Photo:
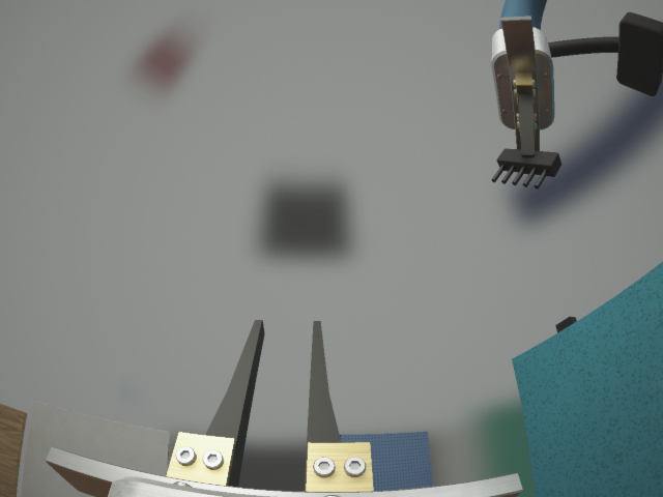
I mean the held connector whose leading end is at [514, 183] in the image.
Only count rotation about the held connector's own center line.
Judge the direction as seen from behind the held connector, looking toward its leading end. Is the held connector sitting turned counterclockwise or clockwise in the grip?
Clockwise
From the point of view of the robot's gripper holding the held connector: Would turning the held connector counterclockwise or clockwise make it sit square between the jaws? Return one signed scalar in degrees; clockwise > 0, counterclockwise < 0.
-19
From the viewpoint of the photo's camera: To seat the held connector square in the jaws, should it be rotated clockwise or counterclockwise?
Clockwise
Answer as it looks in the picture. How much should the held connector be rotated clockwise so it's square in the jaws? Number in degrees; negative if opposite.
19
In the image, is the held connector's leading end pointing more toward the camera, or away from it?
Toward
